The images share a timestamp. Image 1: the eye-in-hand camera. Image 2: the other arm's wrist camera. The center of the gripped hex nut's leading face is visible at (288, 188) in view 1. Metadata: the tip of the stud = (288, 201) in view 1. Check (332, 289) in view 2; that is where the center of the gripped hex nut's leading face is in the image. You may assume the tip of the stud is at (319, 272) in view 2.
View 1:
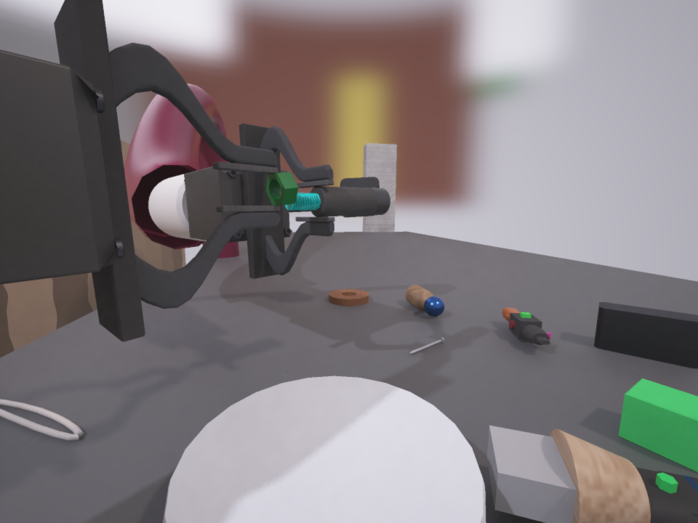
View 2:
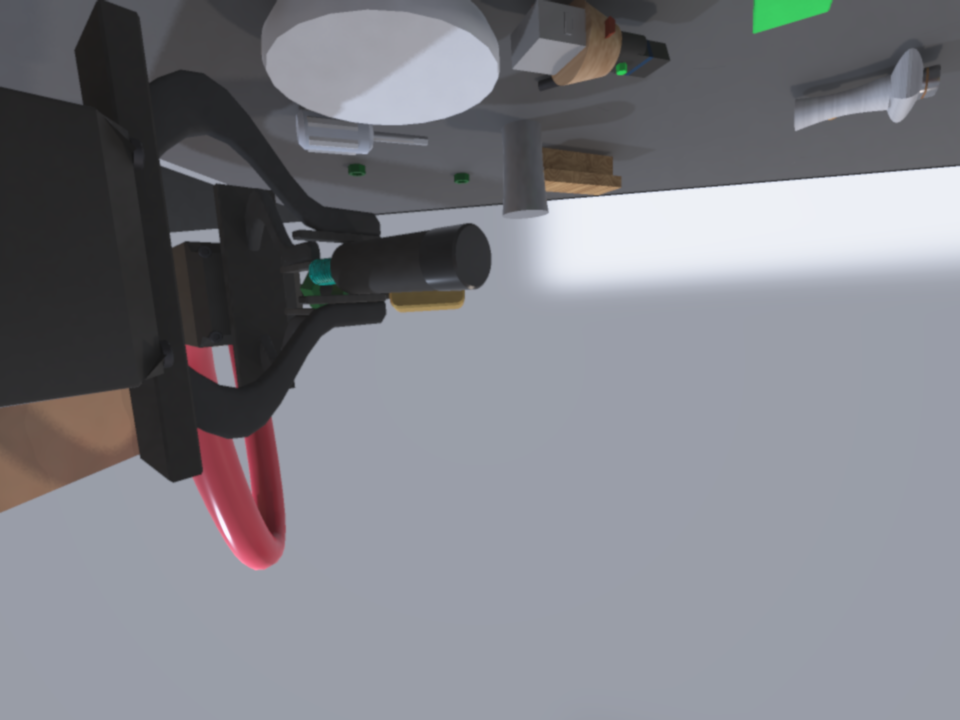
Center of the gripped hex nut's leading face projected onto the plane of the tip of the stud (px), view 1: (295, 188)
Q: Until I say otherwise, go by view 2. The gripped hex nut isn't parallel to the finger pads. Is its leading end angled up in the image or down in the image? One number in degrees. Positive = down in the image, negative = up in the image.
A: 7
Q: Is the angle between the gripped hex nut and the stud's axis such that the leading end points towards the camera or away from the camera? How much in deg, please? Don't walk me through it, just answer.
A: Towards, 4 deg
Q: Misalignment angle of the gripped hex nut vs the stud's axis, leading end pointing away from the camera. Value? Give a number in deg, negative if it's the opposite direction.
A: -4
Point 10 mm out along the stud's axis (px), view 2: (300, 274)
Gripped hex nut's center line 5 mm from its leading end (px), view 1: (278, 189)
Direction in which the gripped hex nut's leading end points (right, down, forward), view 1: [0.71, -0.25, 0.66]
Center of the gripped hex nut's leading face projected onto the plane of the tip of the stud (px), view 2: (337, 289)
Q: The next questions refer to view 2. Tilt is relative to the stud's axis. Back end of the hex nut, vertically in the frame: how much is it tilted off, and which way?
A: 7°, up
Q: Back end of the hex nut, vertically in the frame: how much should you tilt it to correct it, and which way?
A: 7°, down
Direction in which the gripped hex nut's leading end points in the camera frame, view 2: [0.77, 0.19, -0.61]
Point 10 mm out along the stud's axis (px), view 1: (267, 201)
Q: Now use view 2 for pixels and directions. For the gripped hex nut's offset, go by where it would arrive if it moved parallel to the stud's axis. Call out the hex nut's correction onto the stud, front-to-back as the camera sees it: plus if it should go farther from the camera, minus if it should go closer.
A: -5.9 mm
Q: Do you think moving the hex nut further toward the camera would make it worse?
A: No
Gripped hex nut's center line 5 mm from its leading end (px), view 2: (323, 288)
